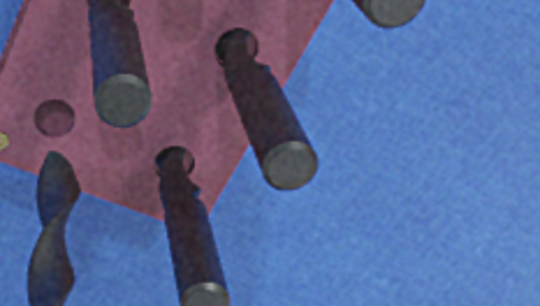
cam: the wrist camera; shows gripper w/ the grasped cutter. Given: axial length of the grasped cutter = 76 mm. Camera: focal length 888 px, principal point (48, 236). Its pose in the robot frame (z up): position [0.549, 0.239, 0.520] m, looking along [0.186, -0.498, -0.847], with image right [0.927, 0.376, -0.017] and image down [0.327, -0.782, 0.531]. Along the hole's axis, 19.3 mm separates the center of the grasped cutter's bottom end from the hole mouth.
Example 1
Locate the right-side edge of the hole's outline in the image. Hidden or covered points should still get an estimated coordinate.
(75, 119)
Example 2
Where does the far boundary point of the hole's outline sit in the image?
(54, 137)
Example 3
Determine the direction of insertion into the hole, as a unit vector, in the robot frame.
[0.00, 0.00, -1.00]
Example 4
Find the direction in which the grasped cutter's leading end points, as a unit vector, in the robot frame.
[-0.06, 0.28, -0.96]
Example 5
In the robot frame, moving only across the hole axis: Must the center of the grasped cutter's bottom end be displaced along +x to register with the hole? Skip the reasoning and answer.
No
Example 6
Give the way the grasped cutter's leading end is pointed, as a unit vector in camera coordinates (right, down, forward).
[0.07, -0.75, 0.66]
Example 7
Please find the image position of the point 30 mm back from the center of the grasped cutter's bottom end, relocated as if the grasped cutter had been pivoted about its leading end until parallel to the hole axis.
(60, 238)
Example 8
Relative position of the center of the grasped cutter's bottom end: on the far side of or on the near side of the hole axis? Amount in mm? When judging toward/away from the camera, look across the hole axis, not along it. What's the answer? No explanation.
Far side, 2 mm
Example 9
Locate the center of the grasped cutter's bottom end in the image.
(60, 164)
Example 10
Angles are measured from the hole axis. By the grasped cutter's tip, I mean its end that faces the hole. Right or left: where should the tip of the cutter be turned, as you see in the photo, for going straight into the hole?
left
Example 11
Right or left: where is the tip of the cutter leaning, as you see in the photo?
right
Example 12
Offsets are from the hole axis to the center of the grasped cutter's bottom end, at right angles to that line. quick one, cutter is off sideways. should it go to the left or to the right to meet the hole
to the left
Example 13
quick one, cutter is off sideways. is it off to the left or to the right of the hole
to the right
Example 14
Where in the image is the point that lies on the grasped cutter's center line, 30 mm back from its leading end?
(51, 271)
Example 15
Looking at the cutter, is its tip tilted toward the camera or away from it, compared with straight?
toward
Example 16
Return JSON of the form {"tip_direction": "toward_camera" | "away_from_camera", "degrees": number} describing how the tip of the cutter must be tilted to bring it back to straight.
{"tip_direction": "away_from_camera", "degrees": 16}
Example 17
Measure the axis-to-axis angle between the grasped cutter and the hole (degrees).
17 degrees
